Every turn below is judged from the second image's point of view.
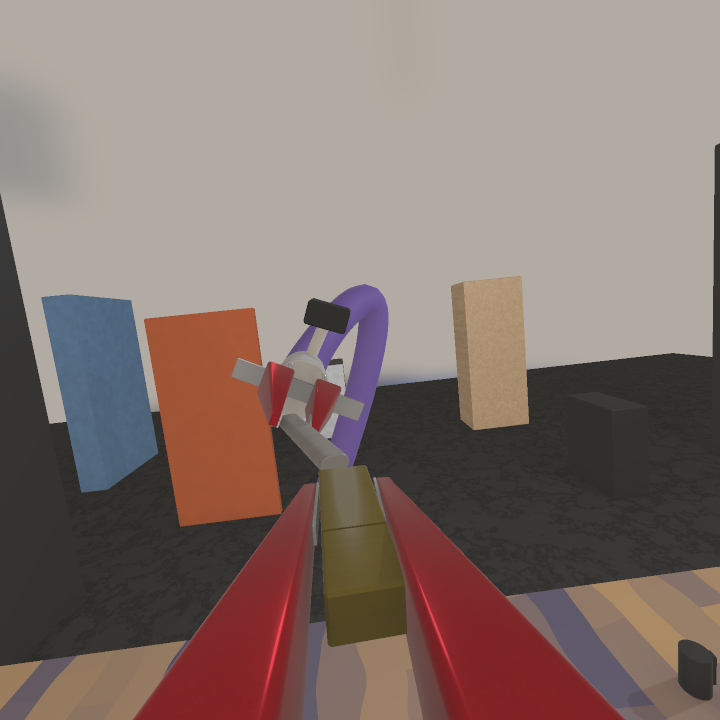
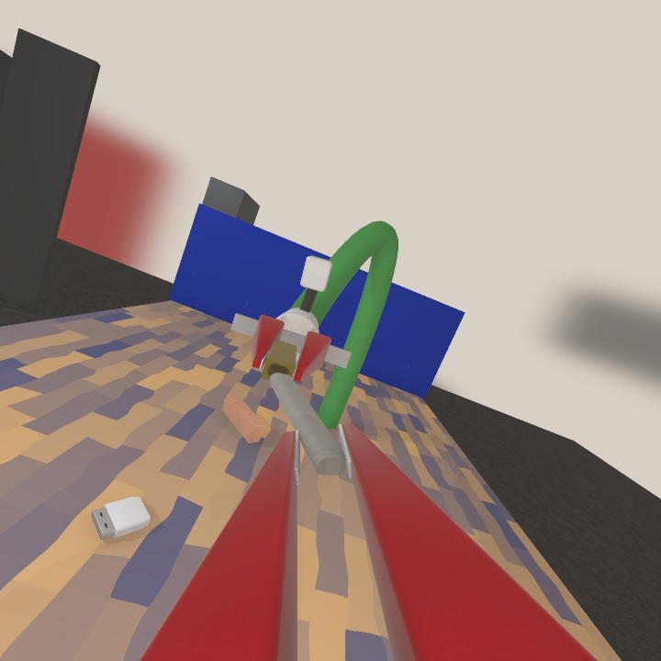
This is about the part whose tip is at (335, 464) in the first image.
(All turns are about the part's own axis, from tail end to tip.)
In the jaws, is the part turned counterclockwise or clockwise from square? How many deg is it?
clockwise, 27°
